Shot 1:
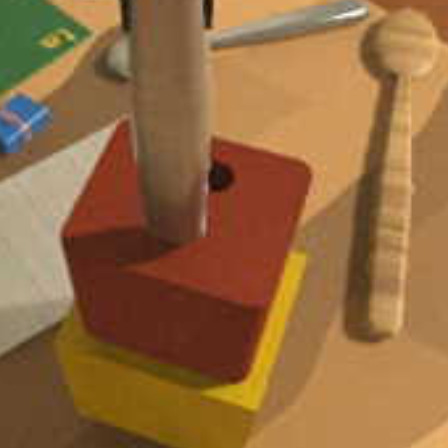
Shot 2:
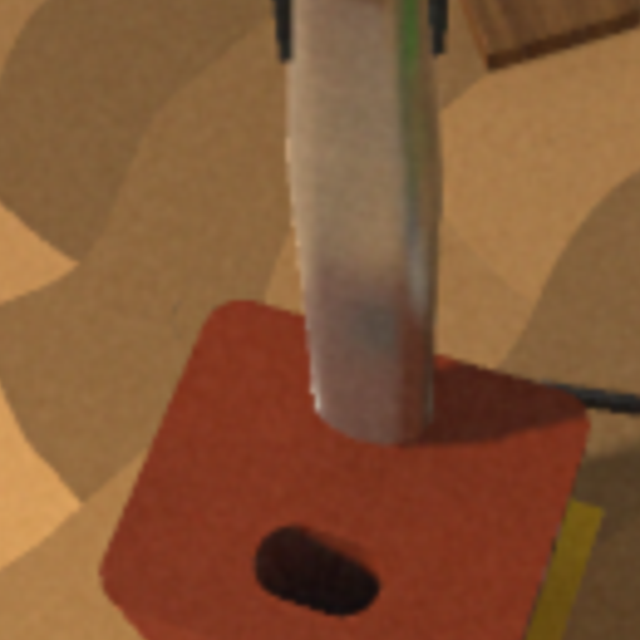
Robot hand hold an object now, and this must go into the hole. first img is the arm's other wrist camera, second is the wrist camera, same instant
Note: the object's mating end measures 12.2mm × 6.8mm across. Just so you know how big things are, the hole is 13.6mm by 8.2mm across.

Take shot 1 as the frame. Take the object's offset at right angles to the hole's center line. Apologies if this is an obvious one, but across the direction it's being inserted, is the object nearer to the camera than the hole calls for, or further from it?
nearer
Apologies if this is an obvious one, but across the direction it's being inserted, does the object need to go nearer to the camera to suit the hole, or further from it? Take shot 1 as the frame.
further
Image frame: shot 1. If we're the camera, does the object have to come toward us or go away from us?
away from us
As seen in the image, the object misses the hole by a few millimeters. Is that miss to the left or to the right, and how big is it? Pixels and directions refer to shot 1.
To the left, 5 mm
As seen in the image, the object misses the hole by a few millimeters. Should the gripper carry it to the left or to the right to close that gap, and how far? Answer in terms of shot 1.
To the right, 5 mm
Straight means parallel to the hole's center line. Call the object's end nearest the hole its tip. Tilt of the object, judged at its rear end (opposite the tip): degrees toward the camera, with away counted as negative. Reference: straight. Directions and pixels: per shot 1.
5°
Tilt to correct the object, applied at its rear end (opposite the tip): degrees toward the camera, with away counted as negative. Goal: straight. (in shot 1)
-5°
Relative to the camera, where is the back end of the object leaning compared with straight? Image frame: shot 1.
Toward the camera
